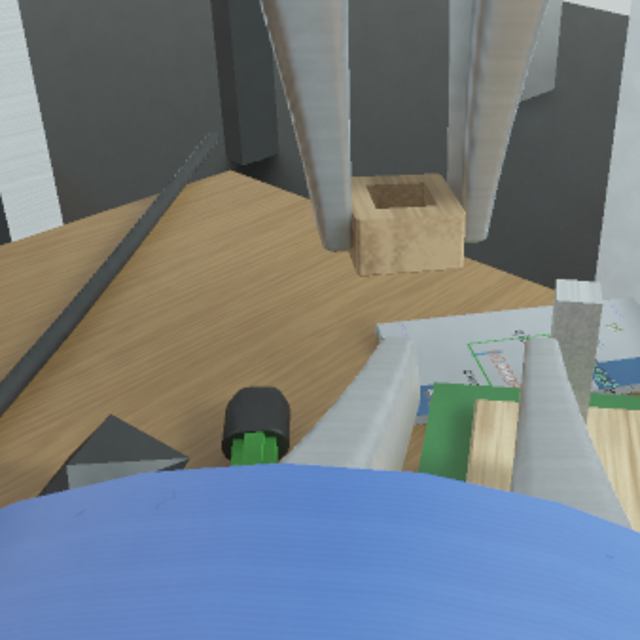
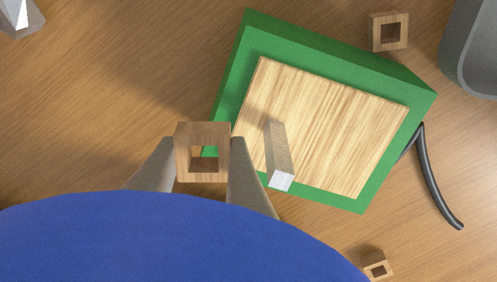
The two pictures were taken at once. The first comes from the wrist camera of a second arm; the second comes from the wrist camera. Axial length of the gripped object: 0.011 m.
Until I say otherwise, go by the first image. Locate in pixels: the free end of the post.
(579, 291)
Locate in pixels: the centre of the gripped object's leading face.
(400, 249)
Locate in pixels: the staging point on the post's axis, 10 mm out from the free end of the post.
(585, 241)
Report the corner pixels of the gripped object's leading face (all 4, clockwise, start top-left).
(340, 231), (439, 225), (464, 269), (357, 277)
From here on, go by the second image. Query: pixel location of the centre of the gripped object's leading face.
(205, 144)
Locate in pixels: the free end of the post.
(281, 180)
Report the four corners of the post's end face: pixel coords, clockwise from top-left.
(275, 169), (295, 175), (287, 191), (267, 186)
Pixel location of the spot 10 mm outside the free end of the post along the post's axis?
(283, 196)
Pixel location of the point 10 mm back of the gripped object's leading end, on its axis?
(202, 158)
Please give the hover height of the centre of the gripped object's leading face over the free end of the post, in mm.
2 mm
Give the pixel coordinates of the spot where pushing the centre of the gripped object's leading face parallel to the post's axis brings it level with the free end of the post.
(205, 141)
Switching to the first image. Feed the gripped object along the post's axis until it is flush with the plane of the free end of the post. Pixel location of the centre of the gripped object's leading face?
(400, 259)
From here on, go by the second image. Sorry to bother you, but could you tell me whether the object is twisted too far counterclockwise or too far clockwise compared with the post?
Counterclockwise
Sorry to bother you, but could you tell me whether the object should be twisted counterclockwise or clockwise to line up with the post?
Clockwise
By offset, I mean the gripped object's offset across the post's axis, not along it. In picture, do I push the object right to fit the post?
Yes
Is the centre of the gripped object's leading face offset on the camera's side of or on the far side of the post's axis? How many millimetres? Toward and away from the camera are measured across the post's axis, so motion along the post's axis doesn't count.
camera's side, 18 mm
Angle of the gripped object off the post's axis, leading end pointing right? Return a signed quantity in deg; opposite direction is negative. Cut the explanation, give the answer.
0
